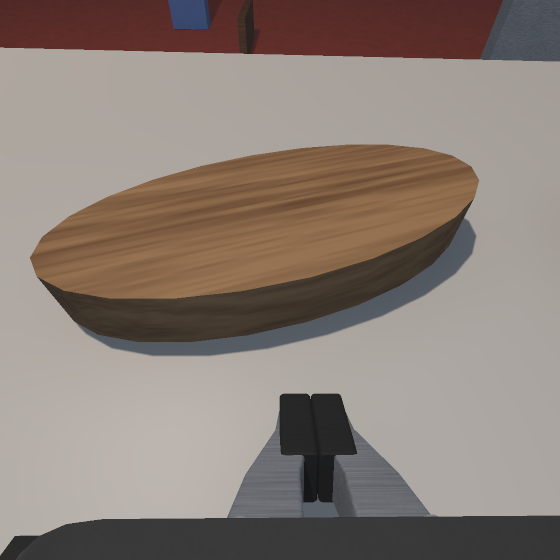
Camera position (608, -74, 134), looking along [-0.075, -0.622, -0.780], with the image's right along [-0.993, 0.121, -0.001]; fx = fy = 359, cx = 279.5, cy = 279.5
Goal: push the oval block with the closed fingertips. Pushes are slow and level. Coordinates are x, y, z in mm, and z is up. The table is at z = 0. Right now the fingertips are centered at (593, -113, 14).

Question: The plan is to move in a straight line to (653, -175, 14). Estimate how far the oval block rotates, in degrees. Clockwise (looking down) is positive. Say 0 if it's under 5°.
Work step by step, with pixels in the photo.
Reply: The push goes from (309, 414) to (144, 283).
In the photo, it goes mostly left.
The center of mass is at (277, 232).
The push's line passes below the center of mass.
Pushing left, below the center of mass, turns it clockwise.
Answer: 16
